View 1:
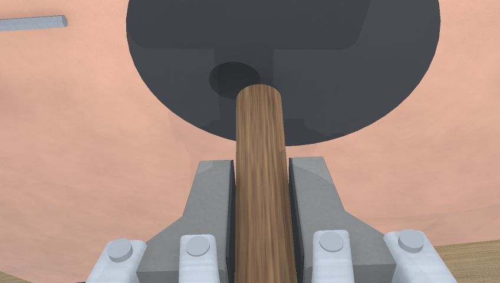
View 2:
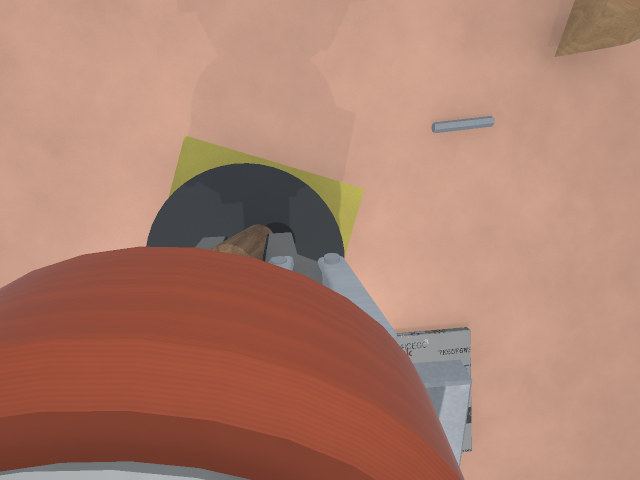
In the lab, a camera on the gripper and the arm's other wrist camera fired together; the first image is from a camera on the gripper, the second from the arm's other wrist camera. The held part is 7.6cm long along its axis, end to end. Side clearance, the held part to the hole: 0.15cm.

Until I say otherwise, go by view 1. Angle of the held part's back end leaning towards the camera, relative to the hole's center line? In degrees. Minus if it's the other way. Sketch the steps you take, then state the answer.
If it were straight, the held part would be seen about 48° from end-on
It's seen about 47° from end-on
Its back end leans 48 - 47 = 1° towards the camera, so its leading end points away from the camera
Final answer: 1
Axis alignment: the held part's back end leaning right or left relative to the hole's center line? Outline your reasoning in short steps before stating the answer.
Leading end at (258,95)
50 mm back along its center line: (264,247)
If it were straight, that would be at (250,248)
The difference has a component of 14.0 px right
At about 4.11 px/mm, that's 14.0 / 4.11 = 3.4 mm
Its back end leans asin(3.4 / 50) = 4° that way, so its leading end points left
Final answer: Right
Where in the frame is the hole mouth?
(235,81)
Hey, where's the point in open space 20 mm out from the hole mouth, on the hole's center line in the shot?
(230,131)
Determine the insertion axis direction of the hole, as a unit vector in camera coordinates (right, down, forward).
[0.05, -0.81, 0.58]
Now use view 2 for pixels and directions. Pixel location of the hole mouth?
(276,240)
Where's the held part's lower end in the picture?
(259,240)
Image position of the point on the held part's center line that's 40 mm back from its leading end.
(246,252)
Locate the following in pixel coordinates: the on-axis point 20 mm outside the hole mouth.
(276,245)
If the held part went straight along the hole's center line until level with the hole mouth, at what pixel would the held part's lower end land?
(259,239)
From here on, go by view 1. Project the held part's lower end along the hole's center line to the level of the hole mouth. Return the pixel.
(259,84)
